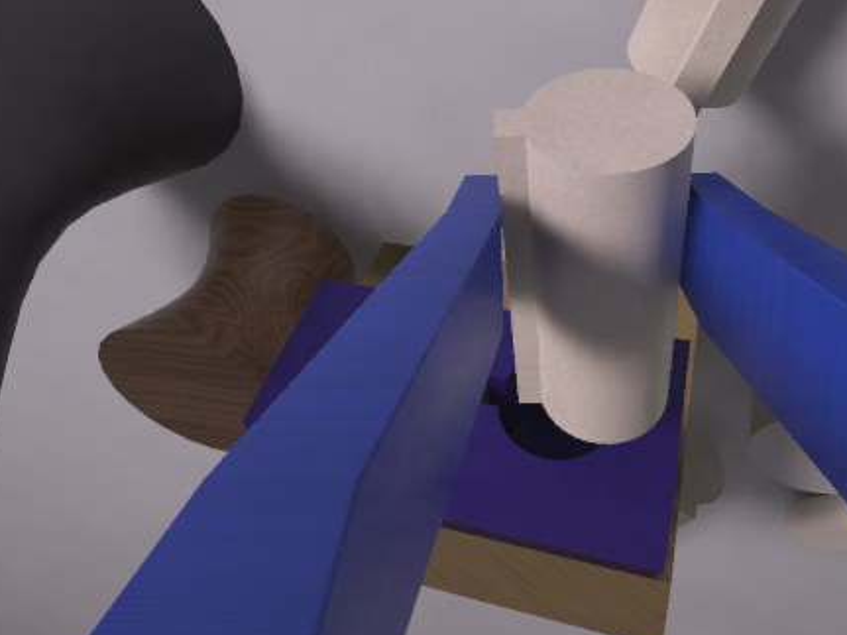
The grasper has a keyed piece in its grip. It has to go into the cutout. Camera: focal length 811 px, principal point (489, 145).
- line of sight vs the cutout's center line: 33 degrees
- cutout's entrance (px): (557, 403)

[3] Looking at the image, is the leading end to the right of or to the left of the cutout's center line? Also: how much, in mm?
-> 8.7 mm right

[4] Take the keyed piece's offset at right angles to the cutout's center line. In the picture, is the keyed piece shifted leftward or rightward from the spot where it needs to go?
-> It's shifted rightward.
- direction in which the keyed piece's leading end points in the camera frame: [0.08, 0.77, 0.63]

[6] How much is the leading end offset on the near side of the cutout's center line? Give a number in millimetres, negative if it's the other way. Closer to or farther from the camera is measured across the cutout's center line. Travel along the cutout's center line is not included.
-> +3.3
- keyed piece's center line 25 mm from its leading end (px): (604, 297)

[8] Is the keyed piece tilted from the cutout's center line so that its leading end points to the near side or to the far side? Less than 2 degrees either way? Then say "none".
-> none
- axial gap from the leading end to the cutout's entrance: 11.4 mm
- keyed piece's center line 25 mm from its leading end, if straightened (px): (604, 297)
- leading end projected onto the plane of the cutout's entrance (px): (602, 419)
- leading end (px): (602, 385)

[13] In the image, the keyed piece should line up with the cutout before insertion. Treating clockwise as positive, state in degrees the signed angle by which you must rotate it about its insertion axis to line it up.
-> +15°

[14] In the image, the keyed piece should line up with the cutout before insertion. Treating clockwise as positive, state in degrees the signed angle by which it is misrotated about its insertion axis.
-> -15°
